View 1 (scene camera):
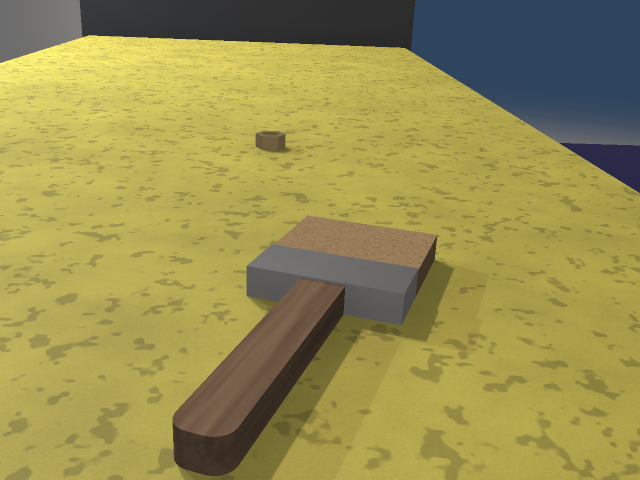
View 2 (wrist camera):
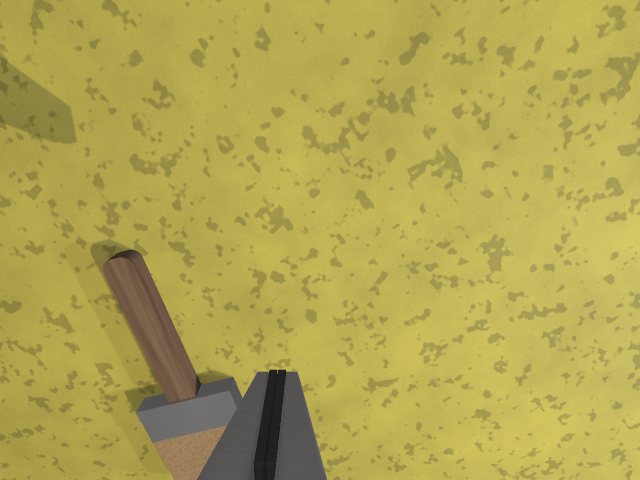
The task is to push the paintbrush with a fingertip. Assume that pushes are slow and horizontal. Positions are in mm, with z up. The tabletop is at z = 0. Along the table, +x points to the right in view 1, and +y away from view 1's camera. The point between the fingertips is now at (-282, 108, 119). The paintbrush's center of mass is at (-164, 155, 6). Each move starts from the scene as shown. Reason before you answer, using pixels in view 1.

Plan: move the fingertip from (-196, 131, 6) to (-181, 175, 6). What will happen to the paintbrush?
Center of mass: (327, 288)
Path: (239, 313) to (286, 266)
Looking along the push, its line passes 22 mm left of the center of mass.
Pushing on the left turns it clockwise.
Answer: It slides, and turns clockwise by about 20° (seen from above).

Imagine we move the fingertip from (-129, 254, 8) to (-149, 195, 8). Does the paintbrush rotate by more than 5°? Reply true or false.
Center of mass: (327, 288)
Path: (391, 208) to (358, 248)
Looking along the push, its line passes 1 mm left of the center of mass.
That leaves almost no lever to turn it.
Answer: false
